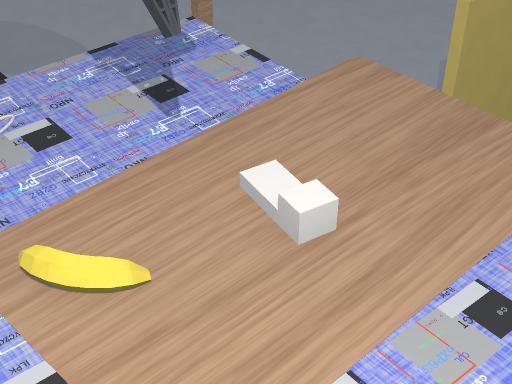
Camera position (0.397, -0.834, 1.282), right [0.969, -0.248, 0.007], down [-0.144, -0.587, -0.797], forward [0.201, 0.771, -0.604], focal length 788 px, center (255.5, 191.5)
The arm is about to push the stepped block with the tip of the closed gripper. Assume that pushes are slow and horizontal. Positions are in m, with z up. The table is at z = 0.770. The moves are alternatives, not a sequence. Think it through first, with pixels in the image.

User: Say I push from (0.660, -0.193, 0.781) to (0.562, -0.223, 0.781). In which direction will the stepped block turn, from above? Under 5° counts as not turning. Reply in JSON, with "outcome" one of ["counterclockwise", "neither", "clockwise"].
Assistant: Center of mass: (292, 201)
Path: (341, 177) to (261, 208)
Looking along the push, its line passes 0.011 m right of the center of mass.
Pushing on the right turns it counterclockwise.
Answer: {"outcome": "counterclockwise"}

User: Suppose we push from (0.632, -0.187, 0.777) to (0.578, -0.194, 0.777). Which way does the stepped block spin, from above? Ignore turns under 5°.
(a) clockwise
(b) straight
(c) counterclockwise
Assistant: Center of mass: (292, 201)
Path: (314, 181) to (268, 192)
Looking along the push, its line passes 0.032 m right of the center of mass.
Pushing on the right turns it counterclockwise.
Answer: c

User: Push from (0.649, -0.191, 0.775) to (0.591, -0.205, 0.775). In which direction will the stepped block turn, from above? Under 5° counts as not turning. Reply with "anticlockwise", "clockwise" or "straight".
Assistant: Center of mass: (292, 201)
Path: (331, 182) to (283, 197)
Looking along the push, its line passes 0.020 m right of the center of mass.
Pushing on the right turns it counterclockwise.
Answer: anticlockwise
